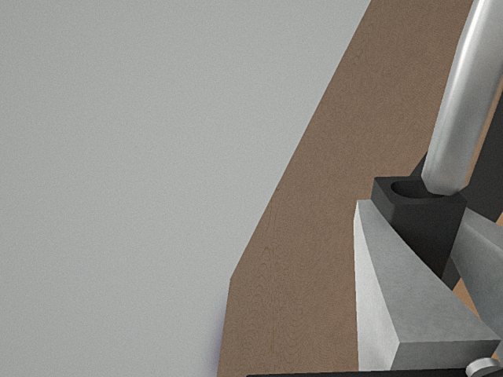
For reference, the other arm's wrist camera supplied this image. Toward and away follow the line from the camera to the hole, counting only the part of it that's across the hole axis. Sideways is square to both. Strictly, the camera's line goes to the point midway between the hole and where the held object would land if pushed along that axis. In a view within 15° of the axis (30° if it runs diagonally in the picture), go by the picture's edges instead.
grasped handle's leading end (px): (440, 190)
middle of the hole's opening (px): (418, 189)
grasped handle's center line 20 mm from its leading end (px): (460, 127)
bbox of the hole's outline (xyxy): [390, 180, 446, 198]
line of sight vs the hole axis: 63 deg
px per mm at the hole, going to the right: 3.6

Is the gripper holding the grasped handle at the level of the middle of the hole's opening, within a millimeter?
yes
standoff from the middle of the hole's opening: 0.3 mm
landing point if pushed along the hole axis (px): (440, 191)

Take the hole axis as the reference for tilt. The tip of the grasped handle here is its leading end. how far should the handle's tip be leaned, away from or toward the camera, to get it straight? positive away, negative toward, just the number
-2°

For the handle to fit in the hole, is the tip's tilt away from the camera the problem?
Yes

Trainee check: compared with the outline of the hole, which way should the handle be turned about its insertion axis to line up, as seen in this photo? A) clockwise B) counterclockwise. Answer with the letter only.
B

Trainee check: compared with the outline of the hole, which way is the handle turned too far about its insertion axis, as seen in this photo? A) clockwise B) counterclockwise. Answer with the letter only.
A

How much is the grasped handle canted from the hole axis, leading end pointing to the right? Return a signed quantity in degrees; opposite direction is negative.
-1

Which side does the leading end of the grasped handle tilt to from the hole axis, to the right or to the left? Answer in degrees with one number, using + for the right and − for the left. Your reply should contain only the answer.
-1
